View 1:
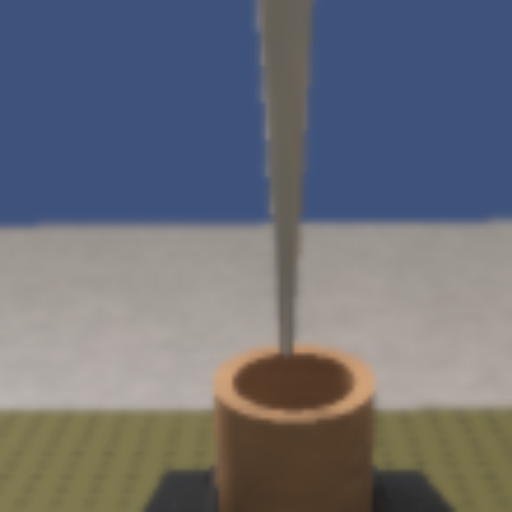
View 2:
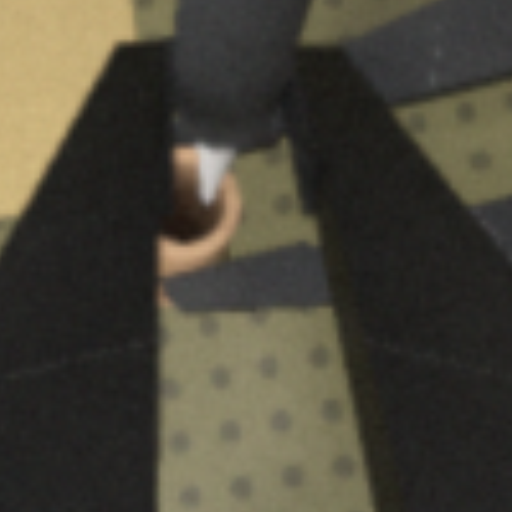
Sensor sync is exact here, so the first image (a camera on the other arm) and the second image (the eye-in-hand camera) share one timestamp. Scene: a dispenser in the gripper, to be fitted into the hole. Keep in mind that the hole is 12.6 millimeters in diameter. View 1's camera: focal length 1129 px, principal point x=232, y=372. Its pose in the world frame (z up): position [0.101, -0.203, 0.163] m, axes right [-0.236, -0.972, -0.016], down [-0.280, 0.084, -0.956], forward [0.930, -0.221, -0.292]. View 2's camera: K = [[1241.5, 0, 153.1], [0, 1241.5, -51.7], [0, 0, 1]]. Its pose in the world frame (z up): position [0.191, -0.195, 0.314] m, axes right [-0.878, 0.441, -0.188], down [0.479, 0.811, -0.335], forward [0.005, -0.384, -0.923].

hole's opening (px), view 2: x=184, y=202
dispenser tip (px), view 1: x=286, y=352
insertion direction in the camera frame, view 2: [0.00, 0.37, 0.93]
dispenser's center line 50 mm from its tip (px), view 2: x=222, y=112
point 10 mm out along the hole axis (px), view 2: x=185, y=189
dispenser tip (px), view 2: x=207, y=197
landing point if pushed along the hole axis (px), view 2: x=206, y=203
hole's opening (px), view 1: x=294, y=380
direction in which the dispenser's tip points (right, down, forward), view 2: [0.01, 0.37, 0.93]
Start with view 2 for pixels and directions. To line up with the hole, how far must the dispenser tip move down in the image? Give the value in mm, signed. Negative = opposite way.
-0.1
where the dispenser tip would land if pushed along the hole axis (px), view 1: x=287, y=396
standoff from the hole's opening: 4.9 mm
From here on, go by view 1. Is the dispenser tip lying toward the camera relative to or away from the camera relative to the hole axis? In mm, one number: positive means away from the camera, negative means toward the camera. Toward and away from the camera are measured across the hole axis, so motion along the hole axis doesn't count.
-3.3
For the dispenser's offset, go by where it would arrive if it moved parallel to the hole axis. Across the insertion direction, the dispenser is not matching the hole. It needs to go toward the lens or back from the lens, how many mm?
Back from the lens, 3.3 mm.
